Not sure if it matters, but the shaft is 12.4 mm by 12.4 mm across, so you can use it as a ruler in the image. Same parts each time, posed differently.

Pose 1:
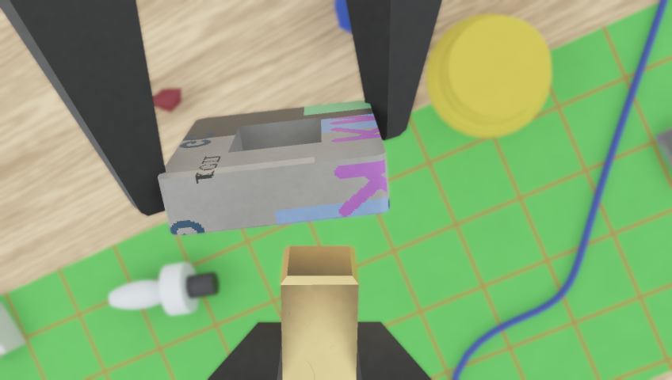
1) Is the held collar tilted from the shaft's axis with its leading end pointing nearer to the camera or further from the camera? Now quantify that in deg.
0 degrees
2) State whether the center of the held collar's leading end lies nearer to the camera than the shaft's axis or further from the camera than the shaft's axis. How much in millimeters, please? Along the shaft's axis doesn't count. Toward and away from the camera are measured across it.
6 mm further
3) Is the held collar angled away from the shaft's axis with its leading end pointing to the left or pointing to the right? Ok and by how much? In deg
7 degrees right
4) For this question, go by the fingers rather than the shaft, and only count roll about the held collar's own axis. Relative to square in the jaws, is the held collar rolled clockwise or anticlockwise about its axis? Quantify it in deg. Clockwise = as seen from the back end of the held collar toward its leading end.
32 degrees clockwise
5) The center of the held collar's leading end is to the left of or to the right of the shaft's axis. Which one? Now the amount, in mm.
6 mm left

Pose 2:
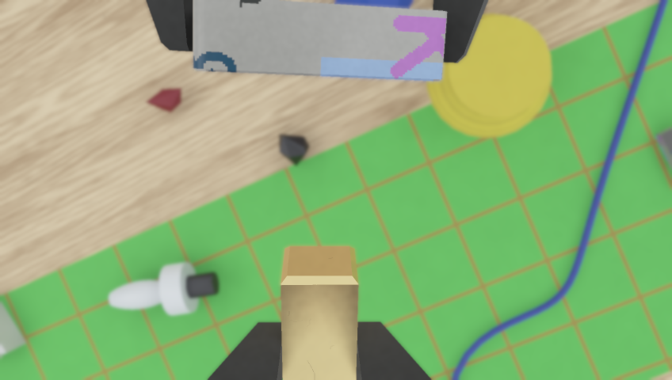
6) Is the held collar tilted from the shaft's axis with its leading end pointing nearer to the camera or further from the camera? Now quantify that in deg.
11 degrees nearer
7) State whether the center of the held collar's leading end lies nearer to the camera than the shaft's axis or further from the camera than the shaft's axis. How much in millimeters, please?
3 mm further
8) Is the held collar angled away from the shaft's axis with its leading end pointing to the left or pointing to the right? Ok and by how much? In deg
2 degrees left
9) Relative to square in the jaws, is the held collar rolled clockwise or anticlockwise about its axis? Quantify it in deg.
26 degrees anticlockwise
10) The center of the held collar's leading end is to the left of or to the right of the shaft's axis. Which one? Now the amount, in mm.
2 mm left

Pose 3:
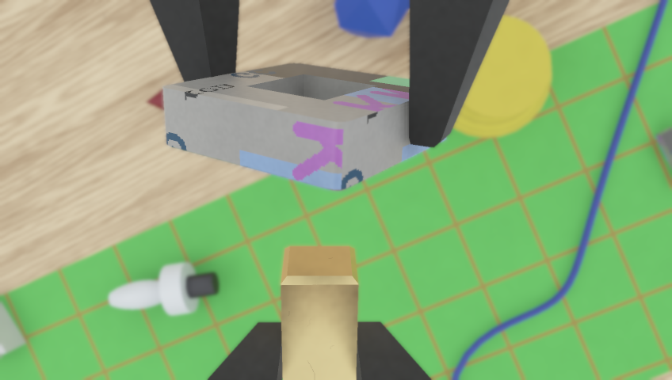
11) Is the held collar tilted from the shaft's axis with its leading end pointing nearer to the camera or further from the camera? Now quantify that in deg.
2 degrees nearer
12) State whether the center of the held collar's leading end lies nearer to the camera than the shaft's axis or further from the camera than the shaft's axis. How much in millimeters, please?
2 mm further
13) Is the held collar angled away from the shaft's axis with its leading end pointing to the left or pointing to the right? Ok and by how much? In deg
1 degree left
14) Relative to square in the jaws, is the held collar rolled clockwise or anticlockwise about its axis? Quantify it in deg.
8 degrees clockwise
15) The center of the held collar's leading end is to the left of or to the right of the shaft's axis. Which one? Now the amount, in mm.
1 mm left

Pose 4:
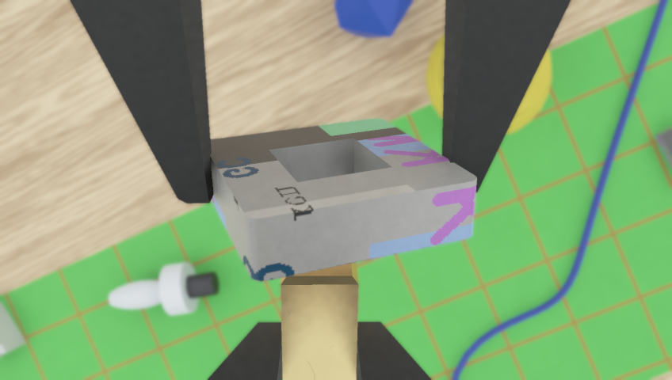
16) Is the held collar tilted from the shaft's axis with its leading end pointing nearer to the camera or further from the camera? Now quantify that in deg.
1 degree further
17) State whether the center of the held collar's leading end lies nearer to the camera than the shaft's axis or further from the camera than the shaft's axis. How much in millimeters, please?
3 mm nearer
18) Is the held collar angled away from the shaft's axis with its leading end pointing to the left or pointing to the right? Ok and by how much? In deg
2 degrees right
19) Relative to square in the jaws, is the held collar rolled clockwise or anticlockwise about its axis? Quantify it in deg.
20 degrees anticlockwise
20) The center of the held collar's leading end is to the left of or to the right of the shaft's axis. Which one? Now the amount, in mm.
1 mm right

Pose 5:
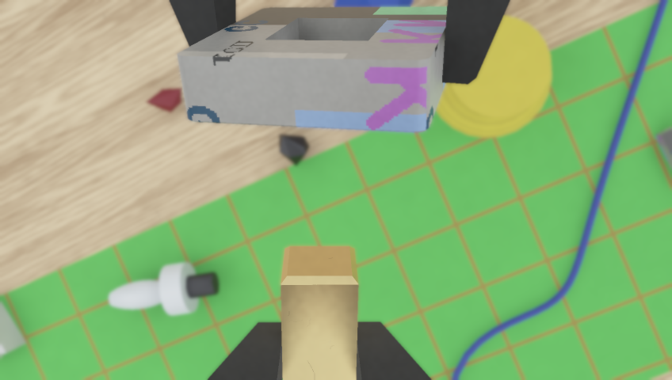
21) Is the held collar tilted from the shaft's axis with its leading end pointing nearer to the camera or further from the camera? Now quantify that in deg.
4 degrees further
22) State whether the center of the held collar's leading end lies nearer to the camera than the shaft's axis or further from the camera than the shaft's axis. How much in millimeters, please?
0 mm
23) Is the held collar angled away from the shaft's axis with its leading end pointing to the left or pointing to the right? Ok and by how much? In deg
4 degrees right
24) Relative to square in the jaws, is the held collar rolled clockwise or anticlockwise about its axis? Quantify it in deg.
0 degrees
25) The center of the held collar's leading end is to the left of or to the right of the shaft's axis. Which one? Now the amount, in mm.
2 mm right

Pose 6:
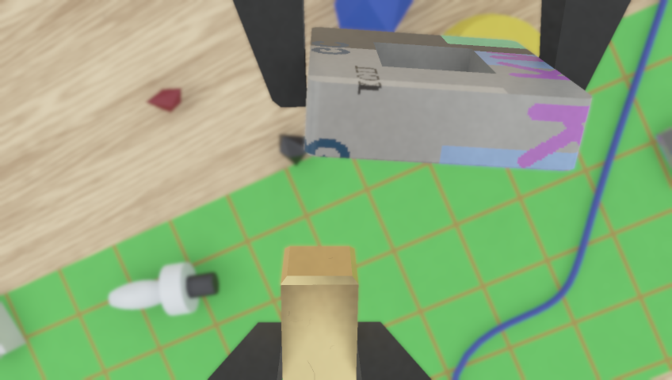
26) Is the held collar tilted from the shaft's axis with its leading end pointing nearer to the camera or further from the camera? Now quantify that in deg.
3 degrees further
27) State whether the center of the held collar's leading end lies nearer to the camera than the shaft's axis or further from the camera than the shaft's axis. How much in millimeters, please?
6 mm nearer
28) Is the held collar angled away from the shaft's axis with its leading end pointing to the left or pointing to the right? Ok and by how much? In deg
4 degrees left
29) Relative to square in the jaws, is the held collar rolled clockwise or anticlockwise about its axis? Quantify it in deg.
0 degrees
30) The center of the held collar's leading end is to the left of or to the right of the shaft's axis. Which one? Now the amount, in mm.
15 mm right

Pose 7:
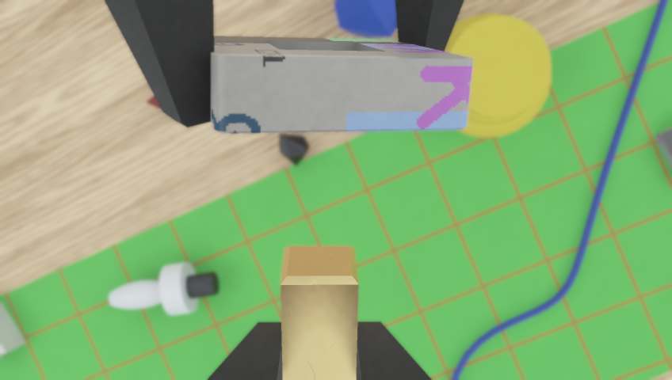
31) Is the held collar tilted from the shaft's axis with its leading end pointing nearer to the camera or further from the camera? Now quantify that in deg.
5 degrees nearer
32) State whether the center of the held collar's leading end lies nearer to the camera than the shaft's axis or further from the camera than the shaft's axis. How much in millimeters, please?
3 mm nearer
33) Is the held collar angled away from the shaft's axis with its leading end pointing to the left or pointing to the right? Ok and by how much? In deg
2 degrees left
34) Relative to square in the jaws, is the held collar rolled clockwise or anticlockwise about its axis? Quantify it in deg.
25 degrees clockwise
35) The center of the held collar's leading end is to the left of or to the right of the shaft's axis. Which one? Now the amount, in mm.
0 mm

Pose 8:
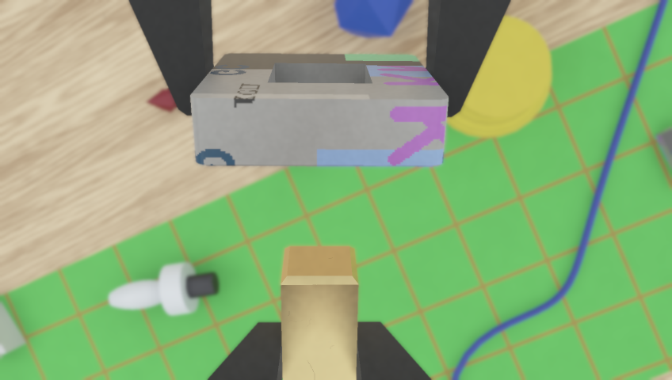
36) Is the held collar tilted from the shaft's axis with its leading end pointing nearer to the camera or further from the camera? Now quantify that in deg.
0 degrees
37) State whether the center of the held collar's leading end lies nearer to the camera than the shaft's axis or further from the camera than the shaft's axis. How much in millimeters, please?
0 mm
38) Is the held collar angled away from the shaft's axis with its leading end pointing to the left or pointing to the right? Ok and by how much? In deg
0 degrees
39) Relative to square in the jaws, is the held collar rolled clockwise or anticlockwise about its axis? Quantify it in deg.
0 degrees
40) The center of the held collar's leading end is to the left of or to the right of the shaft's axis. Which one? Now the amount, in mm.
0 mm
